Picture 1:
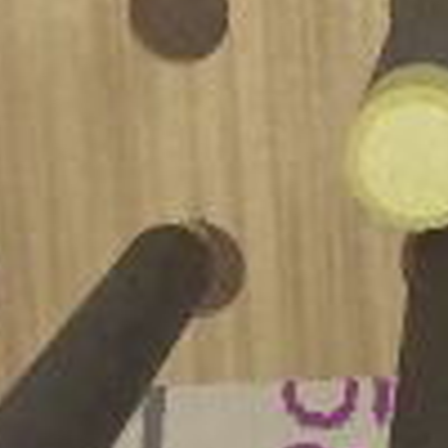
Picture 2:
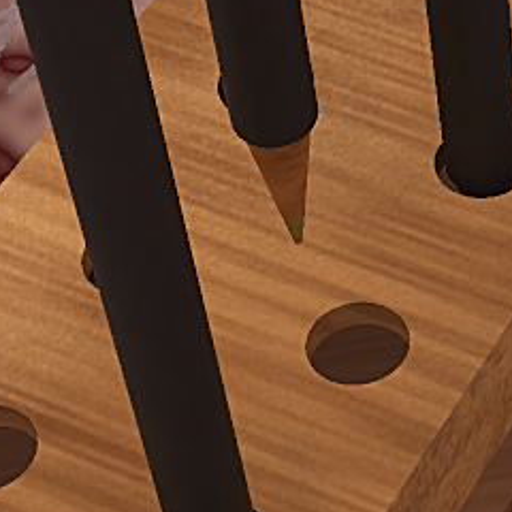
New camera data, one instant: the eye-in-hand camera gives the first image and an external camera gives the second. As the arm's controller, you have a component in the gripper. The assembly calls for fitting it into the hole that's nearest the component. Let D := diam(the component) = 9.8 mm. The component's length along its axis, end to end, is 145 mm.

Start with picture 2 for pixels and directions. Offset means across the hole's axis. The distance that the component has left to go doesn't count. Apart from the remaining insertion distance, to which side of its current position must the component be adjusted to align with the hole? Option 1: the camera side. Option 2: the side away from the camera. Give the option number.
1
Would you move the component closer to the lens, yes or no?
Yes
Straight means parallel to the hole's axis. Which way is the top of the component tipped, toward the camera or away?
toward
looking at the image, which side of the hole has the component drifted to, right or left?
left
